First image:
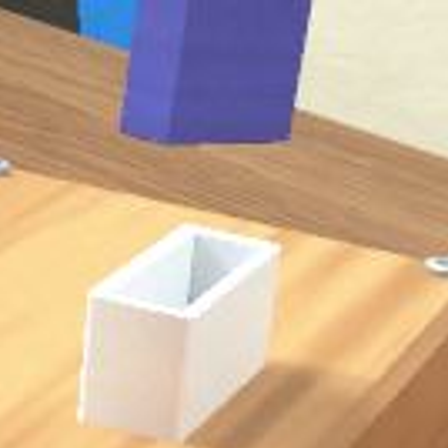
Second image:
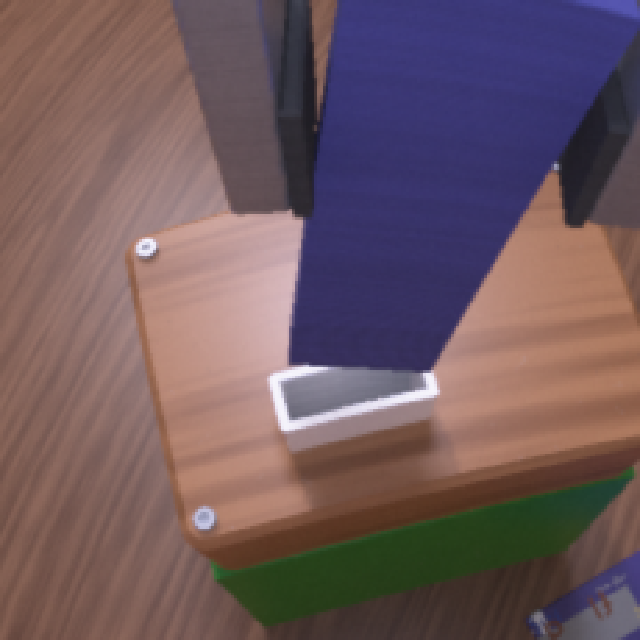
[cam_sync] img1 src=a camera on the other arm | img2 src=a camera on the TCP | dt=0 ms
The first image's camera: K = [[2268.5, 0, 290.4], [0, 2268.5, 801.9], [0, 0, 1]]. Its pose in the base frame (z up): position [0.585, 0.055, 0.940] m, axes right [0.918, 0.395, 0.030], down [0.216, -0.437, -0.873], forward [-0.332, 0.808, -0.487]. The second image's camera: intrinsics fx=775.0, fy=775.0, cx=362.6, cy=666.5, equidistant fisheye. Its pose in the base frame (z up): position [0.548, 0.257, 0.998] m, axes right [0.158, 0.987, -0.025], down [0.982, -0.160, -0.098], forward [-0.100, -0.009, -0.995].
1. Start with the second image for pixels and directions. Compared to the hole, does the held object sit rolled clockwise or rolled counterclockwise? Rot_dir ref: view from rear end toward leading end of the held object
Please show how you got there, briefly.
Across its leading end, its midline runs from [288, 350] to [429, 358]
Matched to the hole, that would run from [290, 366] to [426, 342]
So it's rolled about 15° clockwise
=> Clockwise
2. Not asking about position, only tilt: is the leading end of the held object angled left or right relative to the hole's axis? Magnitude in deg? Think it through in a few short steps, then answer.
Leading end at [359, 353]
50 mm back along its center line: [427, 159]
If it were straight, that would be at [357, 166]
The difference has a component of 70.6 px right
At about 10.0 px/mm, that's 70.6 / 10.0 = 7.1 mm
Its rear end leans asin(7.1 / 50) = 8° that way, so its leading end points left
=> 8 degrees left
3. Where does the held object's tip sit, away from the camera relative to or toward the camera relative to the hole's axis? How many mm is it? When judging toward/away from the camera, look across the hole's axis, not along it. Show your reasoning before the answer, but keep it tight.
The second image: leading end at [359, 353], hole at [353, 384]
The first image: leading end at [206, 138], hole at [188, 268]
Let g be the gap along the axis, d the offset away from the second image's camera, and s the offset to the right in the second image
s ≈ 1.2 mm
In the second image it looks 4.9 mm out along the axis: 0.36 g + 0.93 d - 0.01 s = 4.9
In the first image it looks 12.8 mm out along the axis: 0.95 g + 0.16 d + 0.26 s = 12.8
Solving: g = 13.1 mm, d = 0.2 mm
=> 0.2 mm away
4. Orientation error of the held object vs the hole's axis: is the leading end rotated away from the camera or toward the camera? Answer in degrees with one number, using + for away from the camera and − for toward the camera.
-2
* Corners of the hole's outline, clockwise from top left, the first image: [107, 292], [194, 230], [263, 246], [182, 310]
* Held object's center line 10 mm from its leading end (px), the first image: [222, 34]
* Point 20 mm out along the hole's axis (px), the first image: [209, 70]
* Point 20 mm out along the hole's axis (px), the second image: [351, 337]
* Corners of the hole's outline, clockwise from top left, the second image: [279, 381], [415, 349], [427, 388], [289, 421]
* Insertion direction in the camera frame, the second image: [0.00, 0.00, 1.00]
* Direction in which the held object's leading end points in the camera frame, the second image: [-0.14, 0.03, 0.99]
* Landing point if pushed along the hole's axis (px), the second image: [360, 382]
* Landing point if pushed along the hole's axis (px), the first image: [193, 265]
